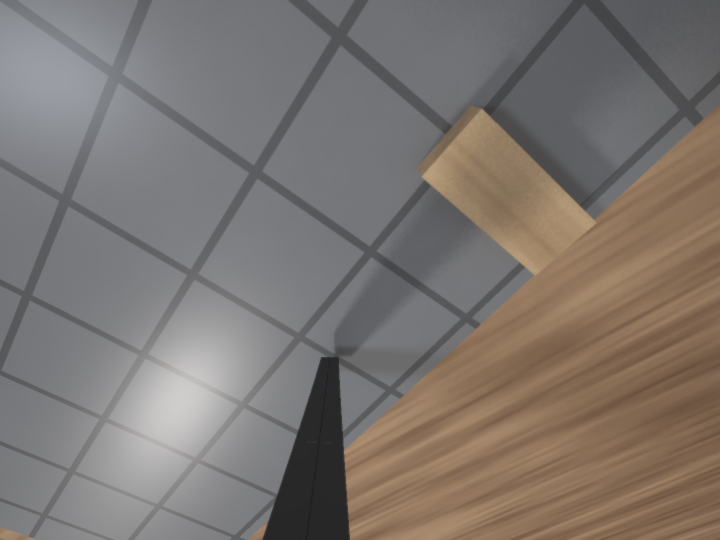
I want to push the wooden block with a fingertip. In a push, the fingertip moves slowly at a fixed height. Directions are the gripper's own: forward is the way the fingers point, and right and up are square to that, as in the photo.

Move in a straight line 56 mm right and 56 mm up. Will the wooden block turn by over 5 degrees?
Yes
